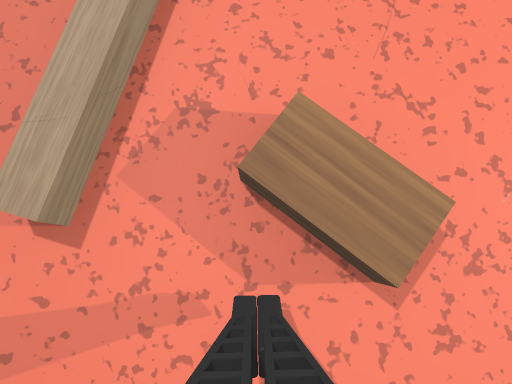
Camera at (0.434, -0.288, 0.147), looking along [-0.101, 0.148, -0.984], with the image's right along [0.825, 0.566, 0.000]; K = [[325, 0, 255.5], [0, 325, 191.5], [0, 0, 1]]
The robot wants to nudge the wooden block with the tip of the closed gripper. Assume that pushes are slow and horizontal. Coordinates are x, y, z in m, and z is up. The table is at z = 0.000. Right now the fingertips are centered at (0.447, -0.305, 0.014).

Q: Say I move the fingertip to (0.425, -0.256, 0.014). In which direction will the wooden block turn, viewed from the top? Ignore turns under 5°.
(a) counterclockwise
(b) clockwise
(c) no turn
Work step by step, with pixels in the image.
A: The push goes from (257, 306) to (280, 175).
In the image, it goes mostly up.
The center of mass is at (337, 190).
The push's line passes left of the center of mass.
Pushing up, left of the center of mass, turns it clockwise.
Answer: b
